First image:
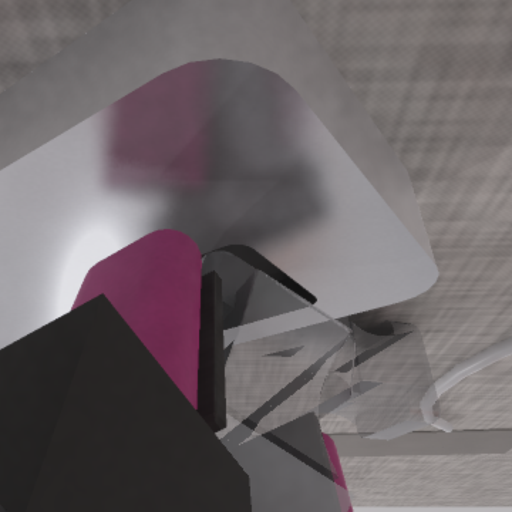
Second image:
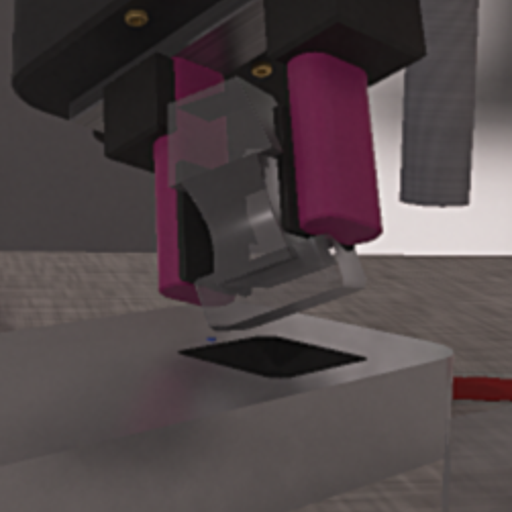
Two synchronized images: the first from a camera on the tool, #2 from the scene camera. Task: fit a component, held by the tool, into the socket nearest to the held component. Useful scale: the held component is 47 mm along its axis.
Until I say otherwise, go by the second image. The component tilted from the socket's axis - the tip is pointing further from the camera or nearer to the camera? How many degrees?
nearer, 16°

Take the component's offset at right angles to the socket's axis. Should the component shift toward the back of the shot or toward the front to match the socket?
Toward the front

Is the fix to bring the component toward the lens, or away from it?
Toward the lens, 4 mm.

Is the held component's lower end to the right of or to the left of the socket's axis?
right

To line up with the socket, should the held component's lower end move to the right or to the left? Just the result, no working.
left

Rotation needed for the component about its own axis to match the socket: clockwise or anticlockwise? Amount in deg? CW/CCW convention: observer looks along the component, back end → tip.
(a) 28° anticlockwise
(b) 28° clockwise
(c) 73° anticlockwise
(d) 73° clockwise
b

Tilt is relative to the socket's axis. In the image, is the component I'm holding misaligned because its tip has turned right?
Yes

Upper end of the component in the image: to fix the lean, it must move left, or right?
right

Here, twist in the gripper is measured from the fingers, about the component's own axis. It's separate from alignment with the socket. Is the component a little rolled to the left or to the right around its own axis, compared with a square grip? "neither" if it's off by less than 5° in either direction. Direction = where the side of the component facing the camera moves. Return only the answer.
right
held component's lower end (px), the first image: [246, 332]
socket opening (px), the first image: [221, 295]
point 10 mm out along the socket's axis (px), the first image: [221, 345]
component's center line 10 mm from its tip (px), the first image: [231, 378]
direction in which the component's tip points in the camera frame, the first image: [0.29, -0.49, 0.82]
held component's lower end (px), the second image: [292, 309]
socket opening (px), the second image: [272, 355]
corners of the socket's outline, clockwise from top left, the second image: [170, 352], [267, 333], [374, 358], [278, 380]
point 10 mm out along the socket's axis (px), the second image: [274, 306]
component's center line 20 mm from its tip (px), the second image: [261, 218]
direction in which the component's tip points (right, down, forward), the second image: [0.31, 0.93, -0.19]
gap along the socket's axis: 9 mm
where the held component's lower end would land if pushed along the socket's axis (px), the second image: [290, 351]
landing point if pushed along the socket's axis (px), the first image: [244, 287]

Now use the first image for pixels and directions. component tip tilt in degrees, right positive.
16

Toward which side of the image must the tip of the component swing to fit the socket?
Left
